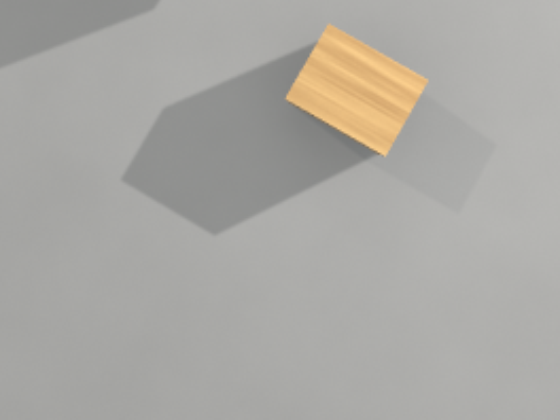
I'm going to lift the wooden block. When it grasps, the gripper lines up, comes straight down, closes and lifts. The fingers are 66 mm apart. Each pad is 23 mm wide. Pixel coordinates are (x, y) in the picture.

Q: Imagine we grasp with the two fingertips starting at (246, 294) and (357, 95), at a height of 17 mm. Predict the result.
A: A finger hits the wooden block on the way in.
